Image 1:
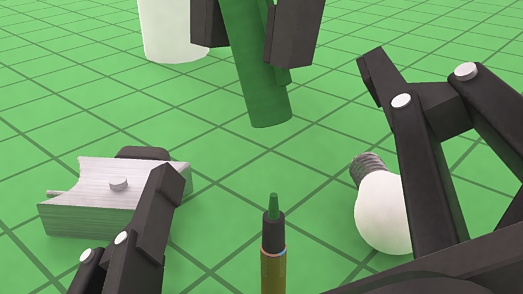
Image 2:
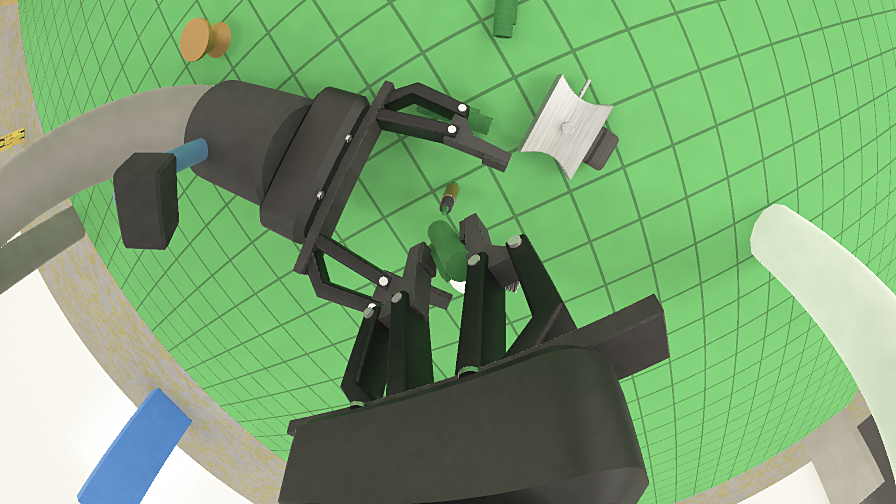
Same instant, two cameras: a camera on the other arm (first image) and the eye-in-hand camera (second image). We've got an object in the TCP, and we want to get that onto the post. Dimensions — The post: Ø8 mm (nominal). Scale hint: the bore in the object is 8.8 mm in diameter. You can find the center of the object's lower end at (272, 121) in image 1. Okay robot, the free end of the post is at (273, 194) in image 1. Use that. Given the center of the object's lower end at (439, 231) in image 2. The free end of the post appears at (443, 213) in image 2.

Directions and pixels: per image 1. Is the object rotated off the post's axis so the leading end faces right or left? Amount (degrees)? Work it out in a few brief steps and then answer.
Leading end at (272, 121)
30 mm back along its center line: (245, 15)
If it were straight, that would be at (272, 15)
The difference has a component of 27.4 px left
At about 3.84 px/mm, that's 27.4 / 3.84 = 7.1 mm
Its tail end leans asin(7.1 / 30) = 14° that way, so its leading end points right
So: 14 degrees right

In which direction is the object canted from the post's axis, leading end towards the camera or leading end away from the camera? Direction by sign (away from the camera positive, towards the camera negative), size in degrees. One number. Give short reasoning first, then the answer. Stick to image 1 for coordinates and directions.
If it were straight, the object would be seen about 62° from end-on
It's seen about 77° from end-on
Its tail end leans 77 - 62 = 15° away from the camera, so its leading end points towards the camera
So: -15
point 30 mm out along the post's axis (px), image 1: (273, 108)
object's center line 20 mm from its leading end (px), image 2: (447, 243)
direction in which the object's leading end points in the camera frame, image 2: [-0.19, -0.33, 0.92]
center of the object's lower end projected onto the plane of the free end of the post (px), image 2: (445, 213)
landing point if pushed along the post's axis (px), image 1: (272, 192)

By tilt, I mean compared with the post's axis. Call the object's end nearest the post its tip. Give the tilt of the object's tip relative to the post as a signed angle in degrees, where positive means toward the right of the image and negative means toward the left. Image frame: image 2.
-14°

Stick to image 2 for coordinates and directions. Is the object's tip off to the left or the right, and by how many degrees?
The left, 14°
